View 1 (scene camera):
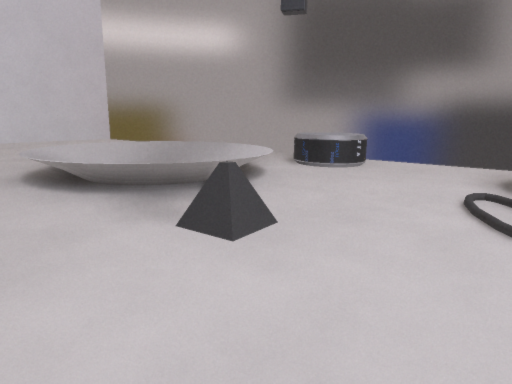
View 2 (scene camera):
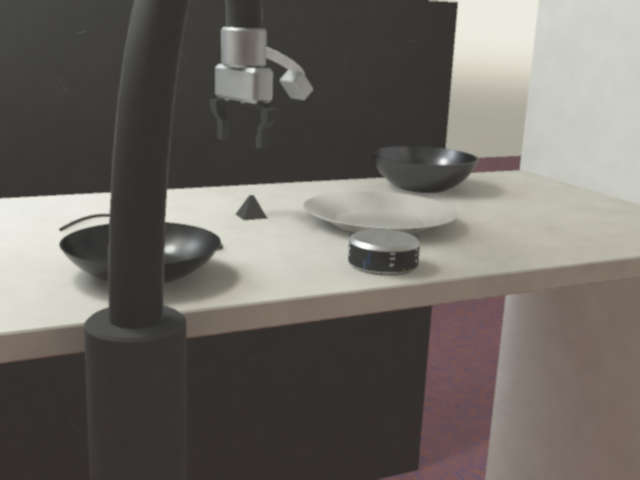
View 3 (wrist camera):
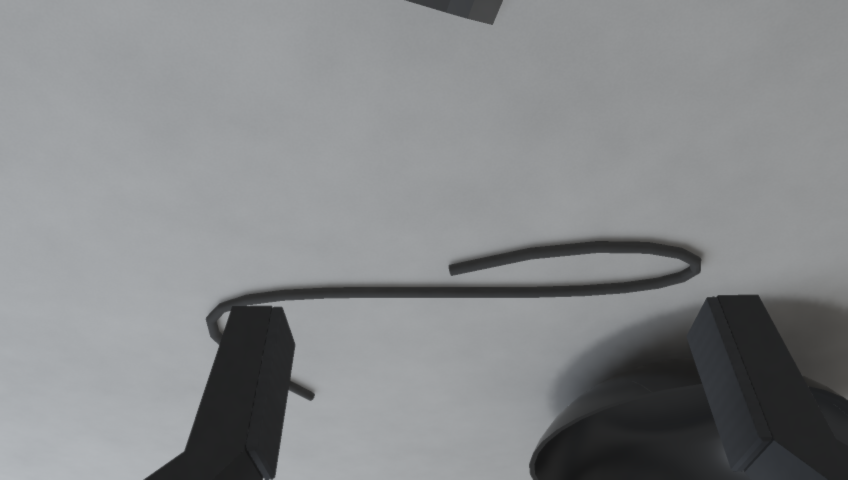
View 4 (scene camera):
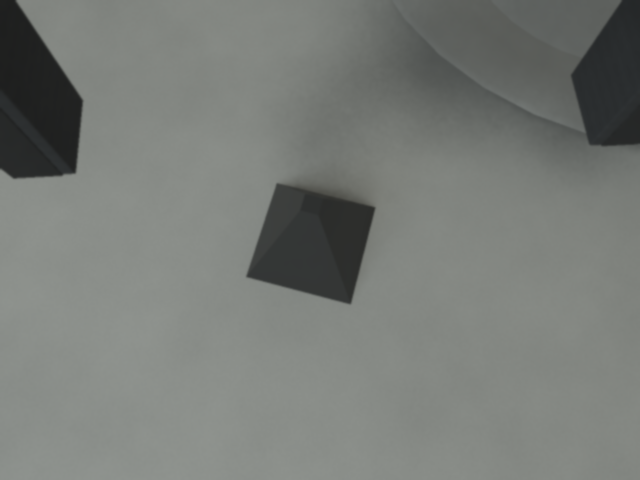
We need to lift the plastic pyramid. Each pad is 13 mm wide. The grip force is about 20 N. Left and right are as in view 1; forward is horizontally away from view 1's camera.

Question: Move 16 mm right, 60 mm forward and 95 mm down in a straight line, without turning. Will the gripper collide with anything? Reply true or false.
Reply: false
